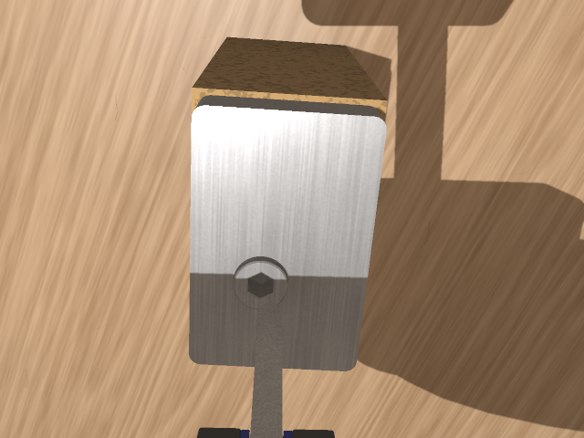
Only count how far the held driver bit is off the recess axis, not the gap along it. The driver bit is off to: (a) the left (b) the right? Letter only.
b

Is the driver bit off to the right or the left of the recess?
It's off to the right.

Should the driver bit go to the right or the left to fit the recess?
It should go to the left.

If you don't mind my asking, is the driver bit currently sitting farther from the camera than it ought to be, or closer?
farther
